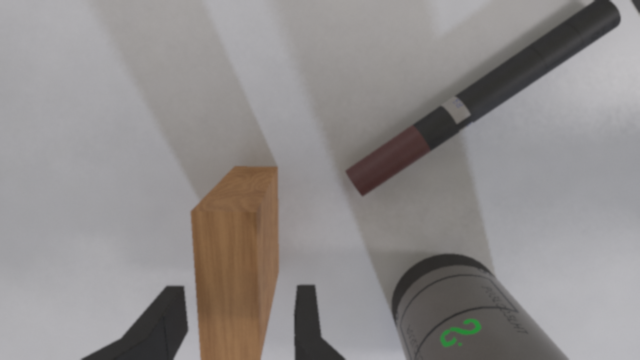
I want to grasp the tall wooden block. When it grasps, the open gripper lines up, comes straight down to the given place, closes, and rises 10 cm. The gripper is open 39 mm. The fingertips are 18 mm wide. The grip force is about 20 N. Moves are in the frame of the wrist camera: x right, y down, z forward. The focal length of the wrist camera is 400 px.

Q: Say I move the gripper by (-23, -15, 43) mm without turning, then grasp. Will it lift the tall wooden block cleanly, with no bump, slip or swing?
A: No.

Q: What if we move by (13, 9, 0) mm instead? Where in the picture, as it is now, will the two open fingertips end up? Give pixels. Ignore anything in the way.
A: (223, 334) and (334, 333)

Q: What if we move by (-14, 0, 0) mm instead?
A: (146, 308) and (257, 307)

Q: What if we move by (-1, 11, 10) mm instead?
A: (193, 330) and (296, 329)

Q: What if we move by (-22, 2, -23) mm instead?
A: (85, 340) and (218, 339)

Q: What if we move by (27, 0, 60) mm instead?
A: (280, 270) and (358, 269)

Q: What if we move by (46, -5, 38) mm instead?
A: (317, 269) and (404, 268)

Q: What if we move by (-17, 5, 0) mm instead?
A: (138, 322) and (248, 321)
